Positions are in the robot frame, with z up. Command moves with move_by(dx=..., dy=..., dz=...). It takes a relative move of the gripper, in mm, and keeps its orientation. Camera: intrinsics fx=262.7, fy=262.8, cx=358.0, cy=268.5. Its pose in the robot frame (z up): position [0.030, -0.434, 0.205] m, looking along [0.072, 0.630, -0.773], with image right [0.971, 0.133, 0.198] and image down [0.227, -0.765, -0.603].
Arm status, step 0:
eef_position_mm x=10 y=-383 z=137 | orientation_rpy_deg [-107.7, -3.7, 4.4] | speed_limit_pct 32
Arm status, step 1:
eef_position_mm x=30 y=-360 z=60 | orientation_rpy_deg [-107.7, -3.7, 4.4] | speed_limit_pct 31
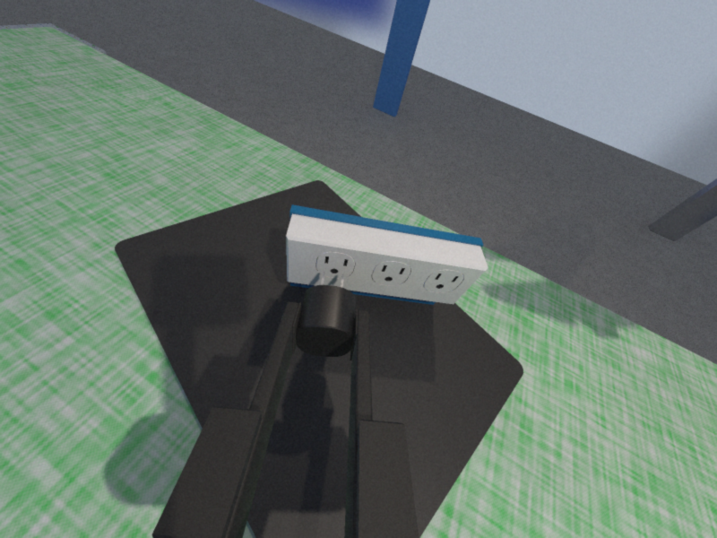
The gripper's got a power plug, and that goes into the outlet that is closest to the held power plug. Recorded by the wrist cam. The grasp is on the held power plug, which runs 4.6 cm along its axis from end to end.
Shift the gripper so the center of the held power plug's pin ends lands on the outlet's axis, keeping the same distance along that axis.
move_by(dx=0, dy=0, dz=8)
